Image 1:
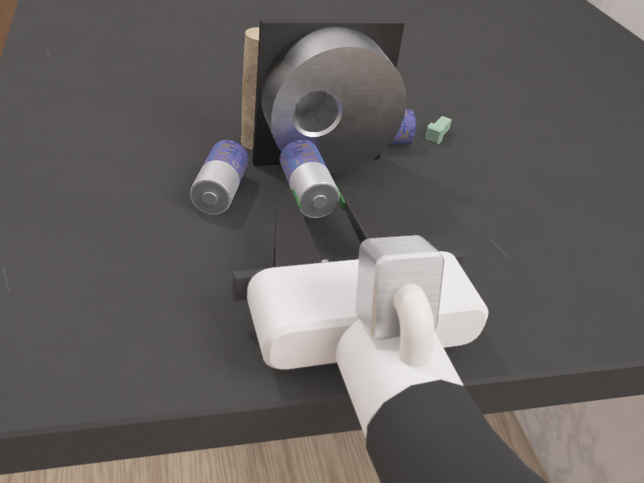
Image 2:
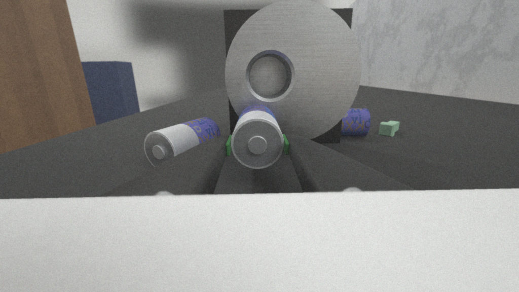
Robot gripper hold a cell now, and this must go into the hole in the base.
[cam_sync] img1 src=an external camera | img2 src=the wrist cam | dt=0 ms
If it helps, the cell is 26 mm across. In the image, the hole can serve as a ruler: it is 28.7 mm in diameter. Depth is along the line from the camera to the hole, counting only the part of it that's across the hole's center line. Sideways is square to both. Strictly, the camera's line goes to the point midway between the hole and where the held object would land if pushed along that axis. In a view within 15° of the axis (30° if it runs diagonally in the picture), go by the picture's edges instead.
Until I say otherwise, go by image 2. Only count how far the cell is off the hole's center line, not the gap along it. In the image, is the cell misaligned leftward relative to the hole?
Yes

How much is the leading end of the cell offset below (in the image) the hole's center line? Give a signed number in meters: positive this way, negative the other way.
0.0308

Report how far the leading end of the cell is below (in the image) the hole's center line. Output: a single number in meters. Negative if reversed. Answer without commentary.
0.0308

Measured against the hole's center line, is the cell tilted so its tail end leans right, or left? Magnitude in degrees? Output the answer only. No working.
0.0°
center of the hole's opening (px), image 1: (317, 114)
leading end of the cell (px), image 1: (299, 156)
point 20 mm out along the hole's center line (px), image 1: (326, 129)
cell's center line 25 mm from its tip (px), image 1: (308, 177)
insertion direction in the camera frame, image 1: [-0.27, -0.62, 0.74]
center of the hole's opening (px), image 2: (270, 76)
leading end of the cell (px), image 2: (257, 123)
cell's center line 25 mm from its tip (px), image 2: (257, 132)
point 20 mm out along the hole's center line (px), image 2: (272, 77)
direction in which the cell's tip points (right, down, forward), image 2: [-0.01, -0.30, 0.95]
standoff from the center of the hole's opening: 0.0001 m
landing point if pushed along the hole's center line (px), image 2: (257, 123)
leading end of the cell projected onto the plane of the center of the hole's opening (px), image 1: (299, 156)
